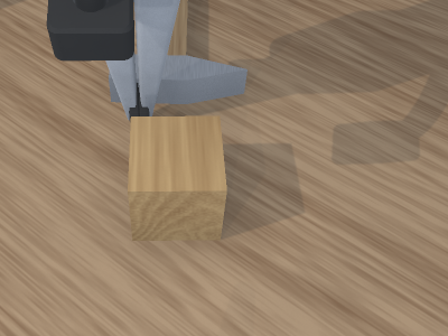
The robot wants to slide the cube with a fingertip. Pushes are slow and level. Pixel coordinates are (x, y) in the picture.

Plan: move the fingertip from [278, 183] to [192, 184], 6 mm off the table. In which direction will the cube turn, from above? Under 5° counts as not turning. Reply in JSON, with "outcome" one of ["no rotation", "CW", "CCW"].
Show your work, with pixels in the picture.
In the picture, it goes mostly left.
The center of mass is at [175, 178]. Projected to the push's height, it's at [175, 197].
The push's line passes above the center of mass.
Pushing left, above the center of mass, turns it counterclockwise.
Answer: {"outcome": "CCW"}
